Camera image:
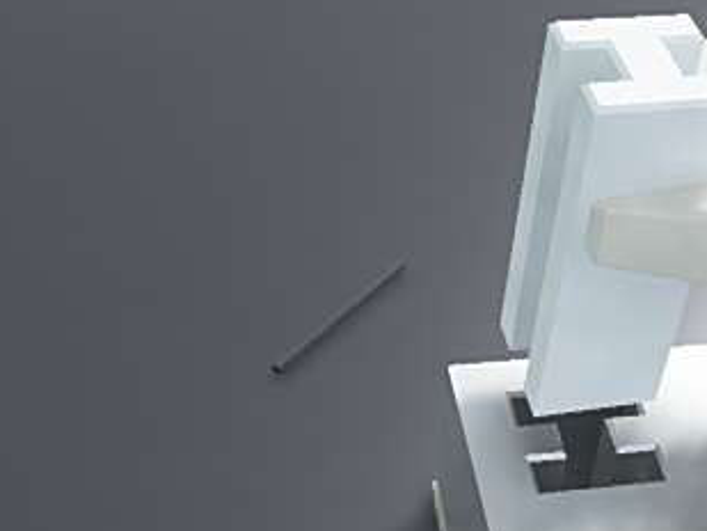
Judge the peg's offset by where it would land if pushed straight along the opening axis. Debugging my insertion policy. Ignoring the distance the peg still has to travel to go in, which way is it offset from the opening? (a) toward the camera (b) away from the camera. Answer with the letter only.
b

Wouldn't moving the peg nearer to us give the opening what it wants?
Yes

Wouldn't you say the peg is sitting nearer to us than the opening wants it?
No

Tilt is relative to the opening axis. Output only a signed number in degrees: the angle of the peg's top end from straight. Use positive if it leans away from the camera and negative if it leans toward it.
-3.0

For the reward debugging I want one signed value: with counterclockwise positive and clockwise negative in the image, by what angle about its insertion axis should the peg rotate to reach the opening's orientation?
-3.5°

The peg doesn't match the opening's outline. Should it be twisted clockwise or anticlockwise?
clockwise

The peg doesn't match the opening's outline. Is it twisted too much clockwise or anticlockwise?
anticlockwise

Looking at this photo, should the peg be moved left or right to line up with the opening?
It should be moved right.

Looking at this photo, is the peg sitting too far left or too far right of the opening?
It's sitting too far left.

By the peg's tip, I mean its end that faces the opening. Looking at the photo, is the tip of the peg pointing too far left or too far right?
It's pointing too far left.
